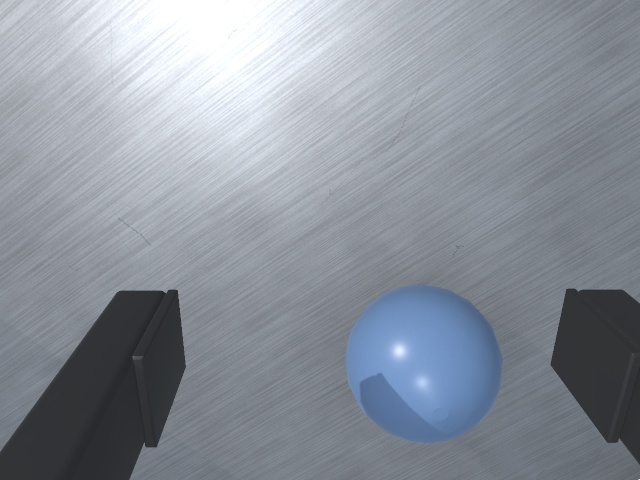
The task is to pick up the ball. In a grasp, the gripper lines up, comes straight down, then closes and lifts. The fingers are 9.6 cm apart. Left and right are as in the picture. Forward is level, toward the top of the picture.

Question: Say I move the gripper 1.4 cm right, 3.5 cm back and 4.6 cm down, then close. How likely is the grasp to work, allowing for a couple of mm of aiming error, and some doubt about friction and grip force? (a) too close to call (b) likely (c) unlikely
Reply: a

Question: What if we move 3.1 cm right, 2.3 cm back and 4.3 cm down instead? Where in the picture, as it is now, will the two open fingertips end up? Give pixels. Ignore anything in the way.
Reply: (306, 318) and (578, 317)

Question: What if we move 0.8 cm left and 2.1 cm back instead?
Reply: (158, 398) and (512, 395)
